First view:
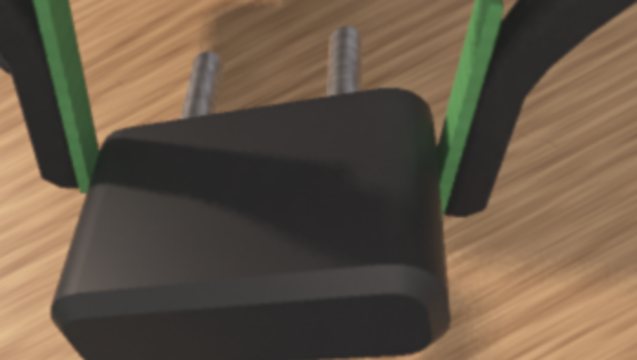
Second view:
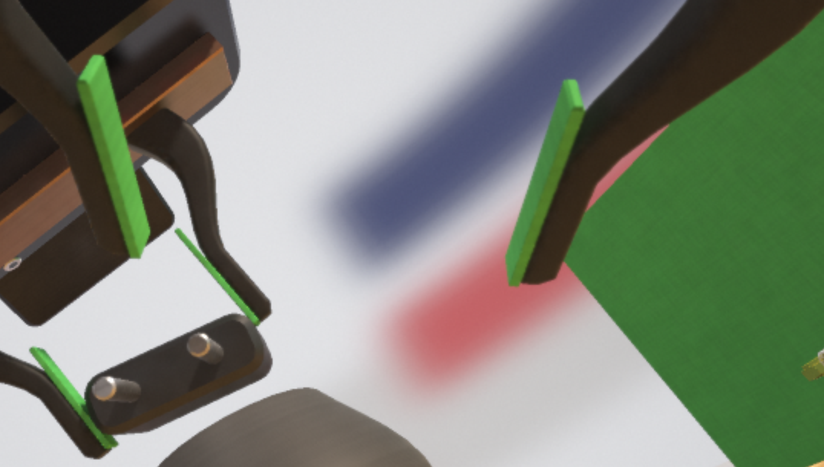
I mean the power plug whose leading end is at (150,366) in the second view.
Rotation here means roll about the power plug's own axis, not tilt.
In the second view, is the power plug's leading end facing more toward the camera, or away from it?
Toward

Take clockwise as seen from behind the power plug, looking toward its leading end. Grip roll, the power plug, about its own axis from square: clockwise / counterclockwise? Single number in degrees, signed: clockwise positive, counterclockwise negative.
-16

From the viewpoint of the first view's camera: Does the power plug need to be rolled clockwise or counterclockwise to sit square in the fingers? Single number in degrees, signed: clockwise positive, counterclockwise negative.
+16

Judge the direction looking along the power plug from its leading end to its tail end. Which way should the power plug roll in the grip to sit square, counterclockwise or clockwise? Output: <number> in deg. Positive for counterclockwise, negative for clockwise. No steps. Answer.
+16

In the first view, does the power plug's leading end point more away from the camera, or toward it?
Away
